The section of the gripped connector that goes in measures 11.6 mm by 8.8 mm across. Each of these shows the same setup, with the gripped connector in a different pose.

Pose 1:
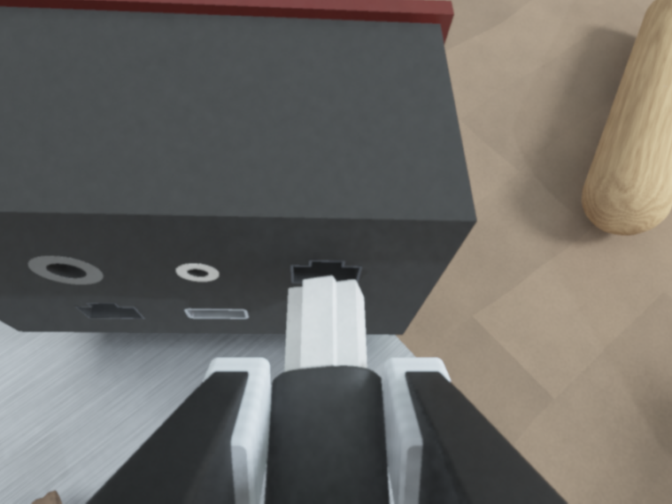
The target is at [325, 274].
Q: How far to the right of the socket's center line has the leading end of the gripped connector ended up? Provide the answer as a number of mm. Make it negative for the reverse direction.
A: 0
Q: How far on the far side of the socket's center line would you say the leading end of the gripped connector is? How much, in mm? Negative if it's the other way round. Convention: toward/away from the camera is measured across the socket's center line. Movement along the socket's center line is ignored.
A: -5
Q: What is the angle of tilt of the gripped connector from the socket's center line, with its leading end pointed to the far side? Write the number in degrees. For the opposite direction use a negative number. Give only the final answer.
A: 5
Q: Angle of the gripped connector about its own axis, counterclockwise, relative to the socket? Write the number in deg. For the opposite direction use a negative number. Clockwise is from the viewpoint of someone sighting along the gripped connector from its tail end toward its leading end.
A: 18
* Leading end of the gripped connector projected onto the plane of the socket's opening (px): [326, 263]
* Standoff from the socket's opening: 5 mm

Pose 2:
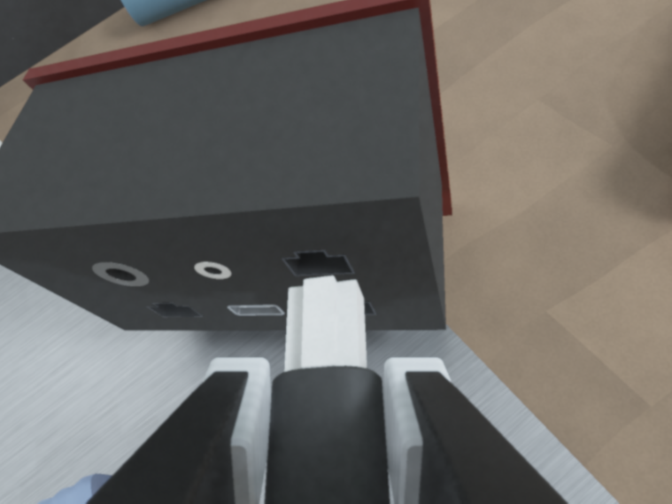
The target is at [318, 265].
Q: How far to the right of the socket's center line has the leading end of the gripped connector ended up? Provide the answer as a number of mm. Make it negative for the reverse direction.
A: 2
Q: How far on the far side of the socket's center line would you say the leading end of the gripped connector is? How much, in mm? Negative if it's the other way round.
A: -8
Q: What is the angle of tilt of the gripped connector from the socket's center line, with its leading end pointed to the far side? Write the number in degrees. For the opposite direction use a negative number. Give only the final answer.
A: 4
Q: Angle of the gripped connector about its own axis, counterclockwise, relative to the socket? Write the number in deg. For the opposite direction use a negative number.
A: -2
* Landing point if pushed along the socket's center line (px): [331, 246]
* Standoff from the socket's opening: 9 mm

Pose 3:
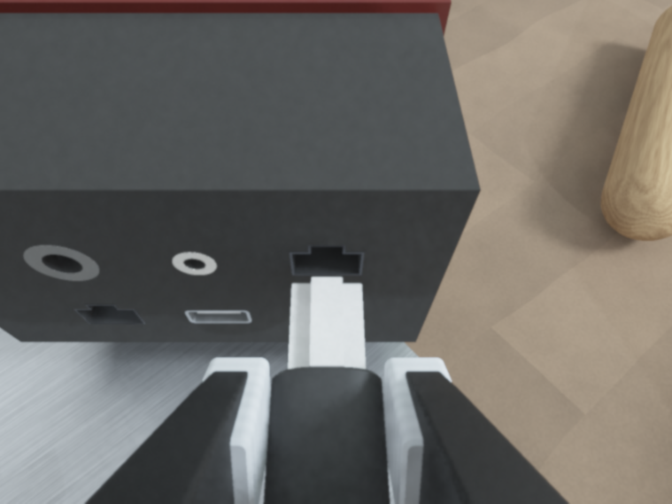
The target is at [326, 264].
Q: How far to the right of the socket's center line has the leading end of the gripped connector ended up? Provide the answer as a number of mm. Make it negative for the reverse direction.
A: 0
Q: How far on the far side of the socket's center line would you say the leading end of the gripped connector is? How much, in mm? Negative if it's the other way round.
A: 0
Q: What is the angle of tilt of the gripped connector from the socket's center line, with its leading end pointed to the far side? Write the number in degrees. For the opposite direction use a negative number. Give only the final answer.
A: 0
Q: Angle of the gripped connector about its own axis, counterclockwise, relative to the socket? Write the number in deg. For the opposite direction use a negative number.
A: 0
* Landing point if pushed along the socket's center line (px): [326, 264]
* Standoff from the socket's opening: 6 mm

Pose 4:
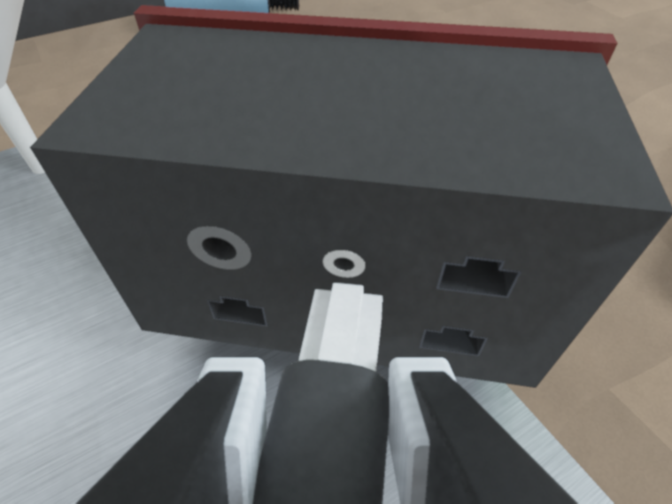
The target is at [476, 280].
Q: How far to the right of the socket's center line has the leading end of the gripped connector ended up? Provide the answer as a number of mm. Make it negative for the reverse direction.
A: -22
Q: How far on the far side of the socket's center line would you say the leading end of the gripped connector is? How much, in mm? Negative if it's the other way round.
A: 1
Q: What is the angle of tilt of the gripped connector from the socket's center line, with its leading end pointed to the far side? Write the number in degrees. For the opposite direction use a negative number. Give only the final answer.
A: 3
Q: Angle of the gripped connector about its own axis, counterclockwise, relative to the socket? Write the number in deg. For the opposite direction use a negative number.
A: 3
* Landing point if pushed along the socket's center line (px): [353, 274]
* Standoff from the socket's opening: 6 mm

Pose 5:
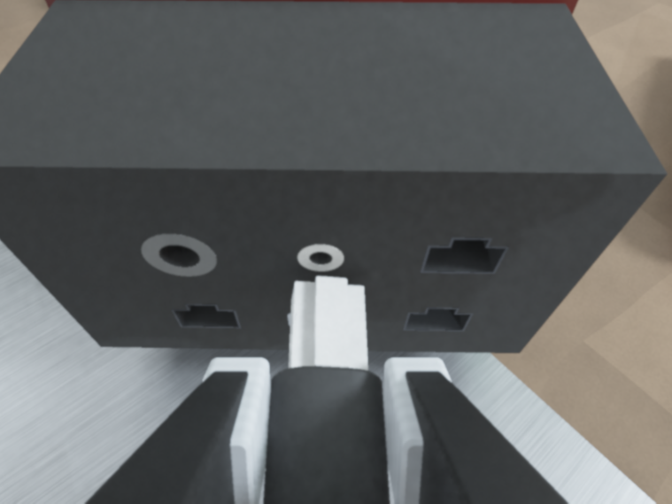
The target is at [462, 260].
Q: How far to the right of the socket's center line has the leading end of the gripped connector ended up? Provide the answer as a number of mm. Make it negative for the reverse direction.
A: -23
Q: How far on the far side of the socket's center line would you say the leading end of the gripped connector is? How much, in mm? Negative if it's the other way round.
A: 2
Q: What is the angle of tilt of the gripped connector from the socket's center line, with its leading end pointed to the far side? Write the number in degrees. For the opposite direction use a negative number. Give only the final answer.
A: -3
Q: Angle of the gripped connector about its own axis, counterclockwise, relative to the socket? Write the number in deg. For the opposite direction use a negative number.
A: -8
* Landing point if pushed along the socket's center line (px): [327, 275]
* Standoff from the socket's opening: 3 mm

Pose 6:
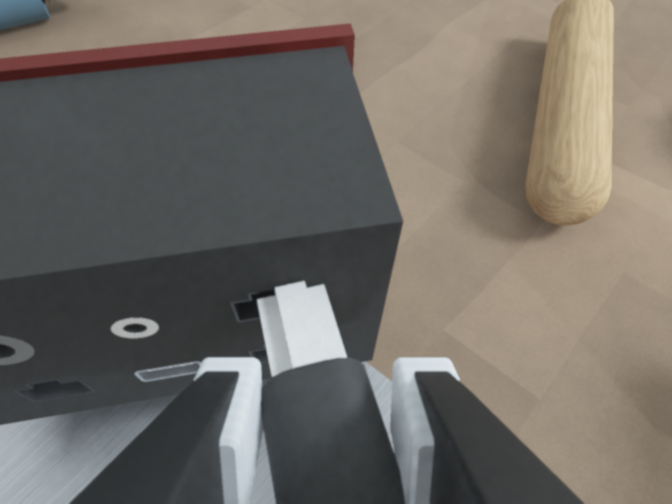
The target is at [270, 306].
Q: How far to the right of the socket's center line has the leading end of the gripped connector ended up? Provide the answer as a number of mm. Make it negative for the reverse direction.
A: 4
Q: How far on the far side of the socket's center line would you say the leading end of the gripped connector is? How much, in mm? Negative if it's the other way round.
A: -3
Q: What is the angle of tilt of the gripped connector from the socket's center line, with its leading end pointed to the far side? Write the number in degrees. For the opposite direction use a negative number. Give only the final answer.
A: 7
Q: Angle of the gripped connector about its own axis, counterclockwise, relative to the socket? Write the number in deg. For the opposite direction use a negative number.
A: 0
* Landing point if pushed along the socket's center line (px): [291, 297]
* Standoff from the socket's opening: 1 mm

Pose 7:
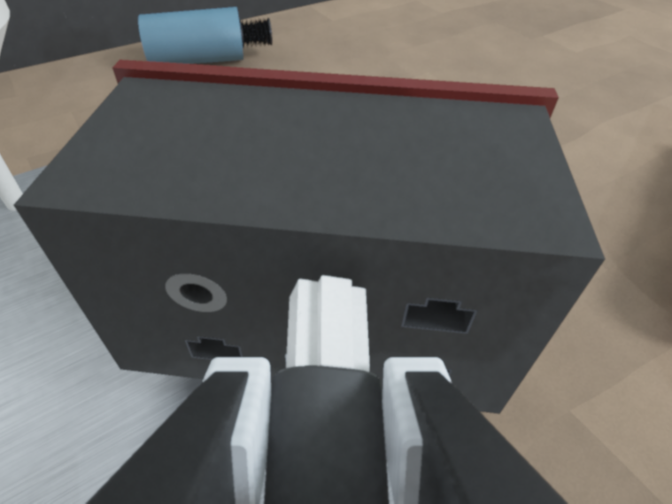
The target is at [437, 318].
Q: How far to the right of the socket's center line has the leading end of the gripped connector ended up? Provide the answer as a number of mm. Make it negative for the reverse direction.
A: -20
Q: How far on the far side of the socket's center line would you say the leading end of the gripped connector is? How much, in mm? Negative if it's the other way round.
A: -12
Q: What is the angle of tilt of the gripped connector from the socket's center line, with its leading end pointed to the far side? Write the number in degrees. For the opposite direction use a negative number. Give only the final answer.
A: -10
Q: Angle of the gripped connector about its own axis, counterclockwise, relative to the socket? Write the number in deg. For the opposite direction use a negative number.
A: -17
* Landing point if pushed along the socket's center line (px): [329, 274]
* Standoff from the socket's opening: 4 mm

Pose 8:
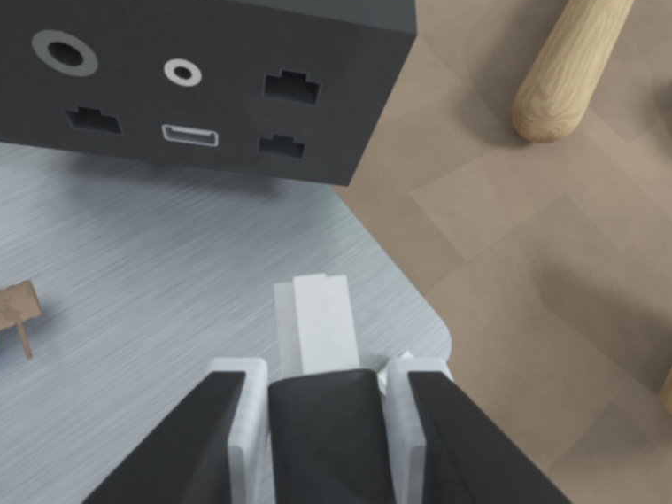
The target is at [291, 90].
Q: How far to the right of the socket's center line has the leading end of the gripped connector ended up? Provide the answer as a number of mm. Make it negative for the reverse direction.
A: 6
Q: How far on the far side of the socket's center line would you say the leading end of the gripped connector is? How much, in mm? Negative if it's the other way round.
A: -8
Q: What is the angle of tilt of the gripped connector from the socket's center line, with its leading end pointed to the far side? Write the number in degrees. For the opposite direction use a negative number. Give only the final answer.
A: -1
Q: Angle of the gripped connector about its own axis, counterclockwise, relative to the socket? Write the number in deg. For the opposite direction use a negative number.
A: 11
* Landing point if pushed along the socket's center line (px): [321, 64]
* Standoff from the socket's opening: 49 mm
